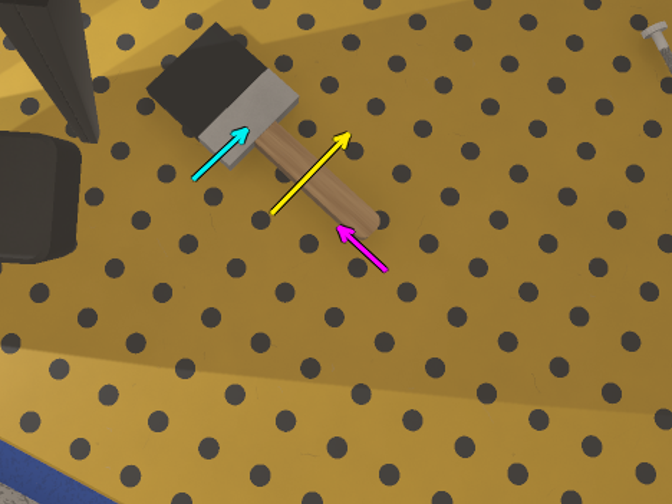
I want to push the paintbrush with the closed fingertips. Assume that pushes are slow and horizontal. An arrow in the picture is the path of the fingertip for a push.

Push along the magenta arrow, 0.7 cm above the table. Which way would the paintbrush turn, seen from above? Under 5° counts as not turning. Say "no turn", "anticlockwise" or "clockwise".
no turn
